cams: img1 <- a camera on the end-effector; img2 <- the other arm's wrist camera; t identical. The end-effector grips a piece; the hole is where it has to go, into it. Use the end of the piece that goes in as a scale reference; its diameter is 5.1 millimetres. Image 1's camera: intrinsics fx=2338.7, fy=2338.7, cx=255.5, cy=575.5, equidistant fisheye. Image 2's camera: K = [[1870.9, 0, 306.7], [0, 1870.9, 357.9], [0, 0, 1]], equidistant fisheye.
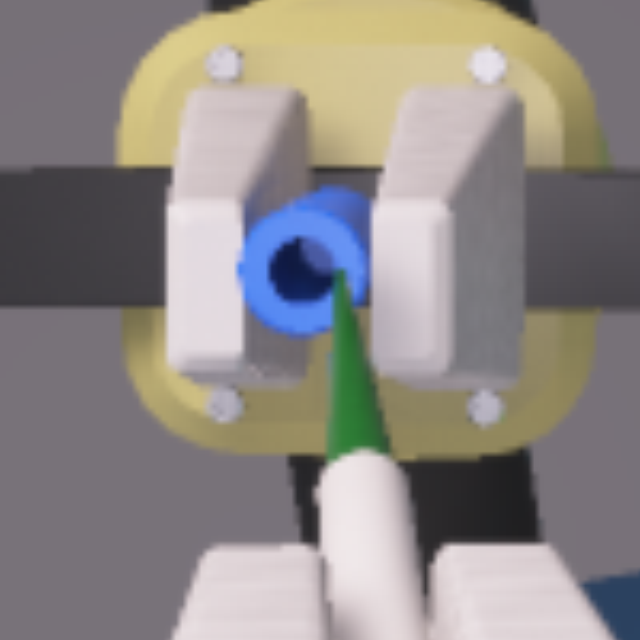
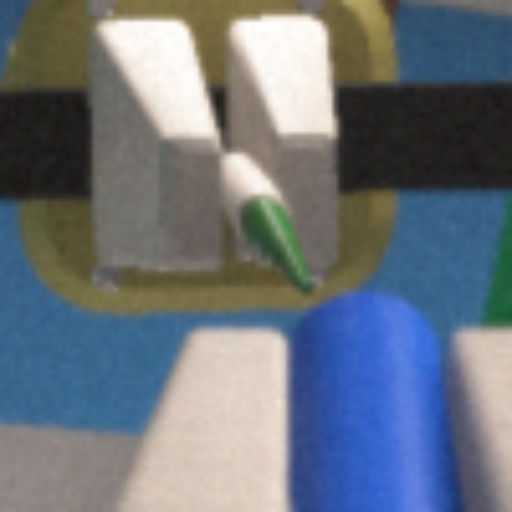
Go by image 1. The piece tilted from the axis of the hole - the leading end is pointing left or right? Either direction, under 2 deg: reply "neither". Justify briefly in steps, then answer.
Leading end at (341, 274)
50 mm back along its center line: (368, 538)
If it were straight, that would be at (297, 328)
The difference has a component of 69.8 px right
At about 16.01 px/mm, that's 69.8 / 16.01 = 4.4 mm
Its rear end leans asin(4.4 / 50) = 5° that way, so its leading end points left
Final answer: left

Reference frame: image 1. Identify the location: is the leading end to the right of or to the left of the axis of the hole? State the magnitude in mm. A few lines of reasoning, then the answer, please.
Leading end at (341, 274), hole at (302, 271)
Gap along the axis ≈ 11.2 mm
Pushed straight in, it lands at (347, 265)
Its miss has a component of 45.3 px right
Scale that way ≈ 11.4 px/mm
Offset = 45.3 / 11.4 = 4.0 mm
Final answer: right, 4.0 mm

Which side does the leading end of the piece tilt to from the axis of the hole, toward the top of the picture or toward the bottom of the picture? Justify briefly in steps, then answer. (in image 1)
Leading end at (341, 274)
50 mm back along its center line: (368, 538)
If it were straight, that would be at (297, 328)
The difference has a component of 213.7 px toward the bottom of the picture
At about 15.87 px/mm, that's 213.7 / 15.87 = 13.5 mm
Its rear end leans asin(13.5 / 50) = 16° that way, so its leading end points toward the top of the picture
Final answer: up
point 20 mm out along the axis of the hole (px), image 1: (285, 288)
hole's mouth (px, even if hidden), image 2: (362, 359)
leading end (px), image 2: (306, 289)
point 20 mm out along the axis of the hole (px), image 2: (352, 251)
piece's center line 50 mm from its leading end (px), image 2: (258, 214)
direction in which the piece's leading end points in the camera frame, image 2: [0.10, 0.20, -0.98]
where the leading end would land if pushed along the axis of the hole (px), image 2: (309, 352)
